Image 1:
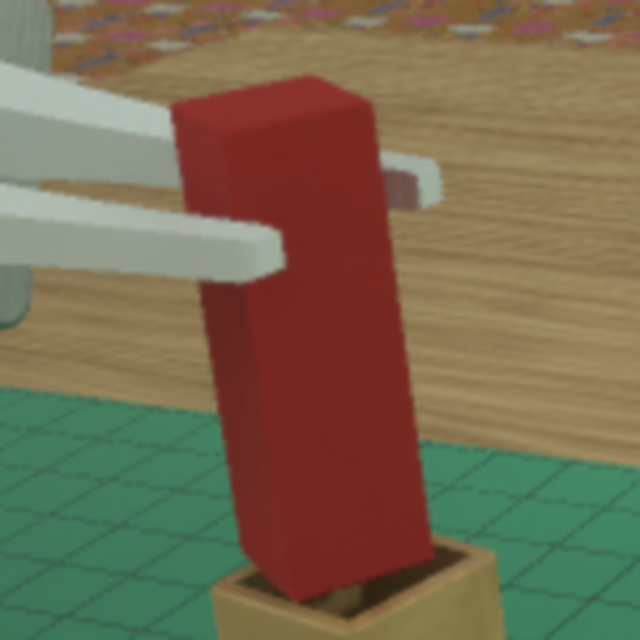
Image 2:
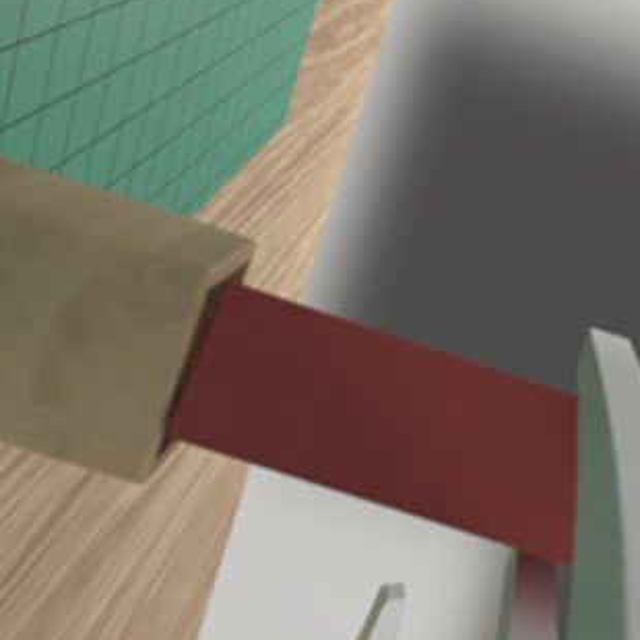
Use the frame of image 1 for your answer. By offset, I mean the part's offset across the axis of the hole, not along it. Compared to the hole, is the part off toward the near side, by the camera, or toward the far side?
Toward the far side, 2 mm.
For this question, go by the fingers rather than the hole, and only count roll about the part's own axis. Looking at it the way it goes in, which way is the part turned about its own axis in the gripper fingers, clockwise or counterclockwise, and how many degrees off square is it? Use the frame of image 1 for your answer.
27° clockwise
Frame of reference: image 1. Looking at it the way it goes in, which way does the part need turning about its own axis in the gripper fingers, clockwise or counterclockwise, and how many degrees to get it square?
27° counterclockwise
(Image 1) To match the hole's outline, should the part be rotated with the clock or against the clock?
against
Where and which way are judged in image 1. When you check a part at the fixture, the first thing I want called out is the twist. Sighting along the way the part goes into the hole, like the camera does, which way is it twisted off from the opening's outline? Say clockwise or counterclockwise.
clockwise
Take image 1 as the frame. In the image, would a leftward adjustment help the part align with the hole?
No
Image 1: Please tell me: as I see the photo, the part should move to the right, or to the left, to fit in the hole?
To the right
